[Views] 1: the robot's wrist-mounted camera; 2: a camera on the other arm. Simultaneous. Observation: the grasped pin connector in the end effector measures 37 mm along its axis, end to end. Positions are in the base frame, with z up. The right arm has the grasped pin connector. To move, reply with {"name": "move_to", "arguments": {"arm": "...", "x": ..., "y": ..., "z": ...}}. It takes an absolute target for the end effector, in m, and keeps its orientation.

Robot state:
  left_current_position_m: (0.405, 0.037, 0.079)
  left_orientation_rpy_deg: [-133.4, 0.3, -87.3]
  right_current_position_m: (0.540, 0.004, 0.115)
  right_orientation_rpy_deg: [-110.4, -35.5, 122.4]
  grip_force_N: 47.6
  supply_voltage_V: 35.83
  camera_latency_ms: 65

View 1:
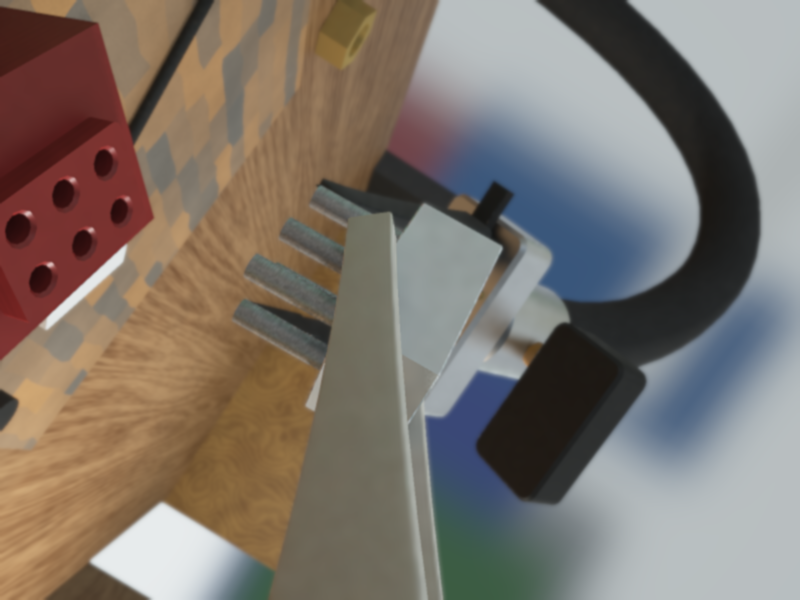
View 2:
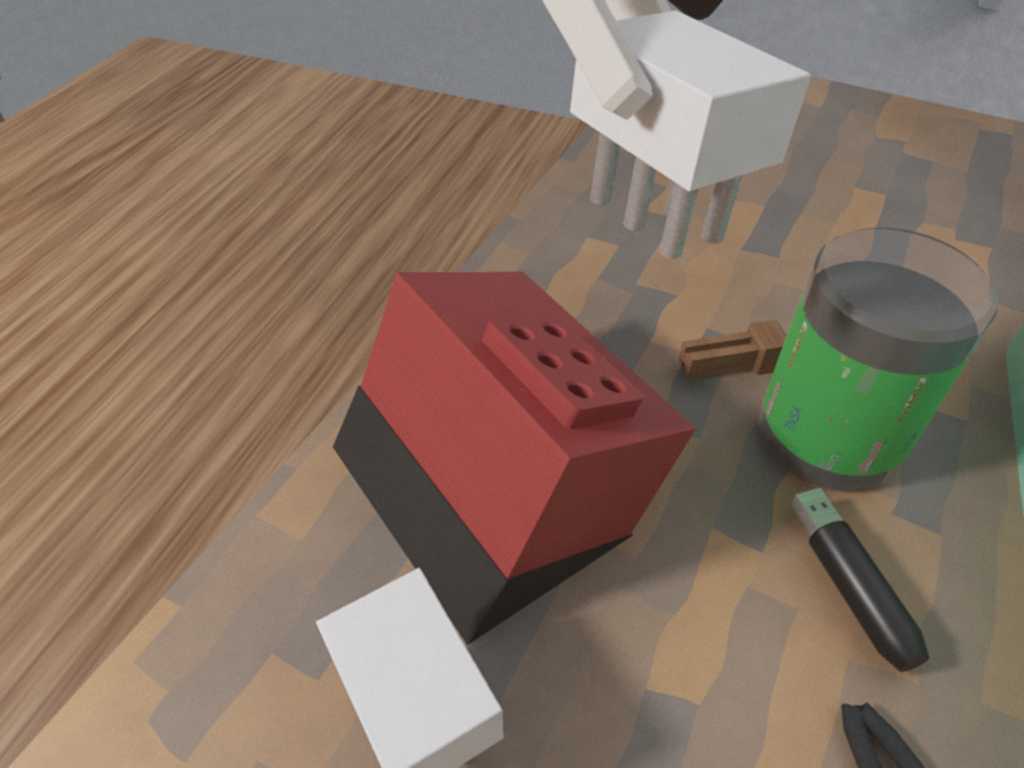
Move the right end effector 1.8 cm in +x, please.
{"name": "move_to", "arguments": {"arm": "right", "x": 0.558, "y": 0.004, "z": 0.115}}
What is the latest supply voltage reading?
35.83 V
